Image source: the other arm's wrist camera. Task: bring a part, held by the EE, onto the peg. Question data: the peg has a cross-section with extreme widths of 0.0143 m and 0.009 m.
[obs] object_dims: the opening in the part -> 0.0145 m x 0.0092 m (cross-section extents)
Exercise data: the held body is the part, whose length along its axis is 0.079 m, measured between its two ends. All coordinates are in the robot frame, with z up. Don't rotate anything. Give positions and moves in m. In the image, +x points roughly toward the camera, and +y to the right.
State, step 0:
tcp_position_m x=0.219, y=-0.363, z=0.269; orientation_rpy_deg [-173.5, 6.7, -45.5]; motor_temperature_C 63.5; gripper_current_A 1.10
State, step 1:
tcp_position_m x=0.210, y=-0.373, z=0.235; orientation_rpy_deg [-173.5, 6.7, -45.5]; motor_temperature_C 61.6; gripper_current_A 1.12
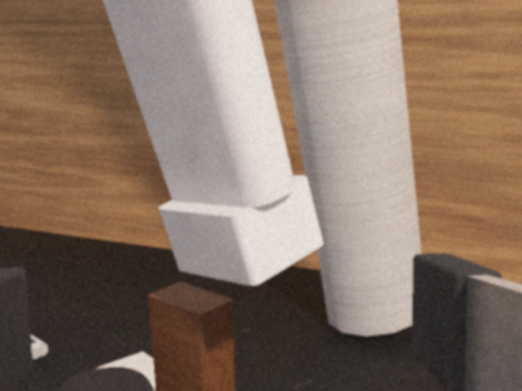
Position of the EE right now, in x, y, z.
x=0.210, y=-0.373, z=0.235

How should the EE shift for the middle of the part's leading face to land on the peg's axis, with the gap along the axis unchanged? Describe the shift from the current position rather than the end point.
x=-0.012, y=-0.011, z=0.000

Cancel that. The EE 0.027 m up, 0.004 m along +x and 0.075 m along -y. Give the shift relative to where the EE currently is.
x=0.004, y=-0.075, z=0.027

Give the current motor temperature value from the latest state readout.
61.6 C

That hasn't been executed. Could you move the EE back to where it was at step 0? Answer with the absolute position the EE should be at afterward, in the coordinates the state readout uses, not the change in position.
x=0.219, y=-0.363, z=0.269
